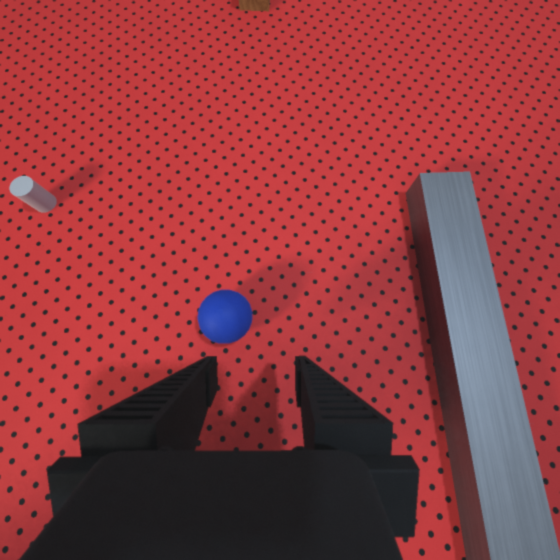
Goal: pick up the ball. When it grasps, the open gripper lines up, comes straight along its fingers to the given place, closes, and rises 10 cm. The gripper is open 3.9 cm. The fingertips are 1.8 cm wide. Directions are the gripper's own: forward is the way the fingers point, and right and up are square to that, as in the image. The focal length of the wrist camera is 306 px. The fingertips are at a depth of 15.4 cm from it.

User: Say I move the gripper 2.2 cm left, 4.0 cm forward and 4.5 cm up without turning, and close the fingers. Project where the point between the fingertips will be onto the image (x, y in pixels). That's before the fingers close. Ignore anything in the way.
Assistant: (223, 273)

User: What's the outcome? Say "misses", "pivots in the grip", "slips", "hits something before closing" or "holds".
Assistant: misses

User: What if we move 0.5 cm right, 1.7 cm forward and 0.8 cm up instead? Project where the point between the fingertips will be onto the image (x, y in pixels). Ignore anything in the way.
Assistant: (267, 344)

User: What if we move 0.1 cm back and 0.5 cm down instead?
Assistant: (256, 381)

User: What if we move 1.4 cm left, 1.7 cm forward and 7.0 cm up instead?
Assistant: (229, 232)

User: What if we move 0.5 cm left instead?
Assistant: (246, 372)
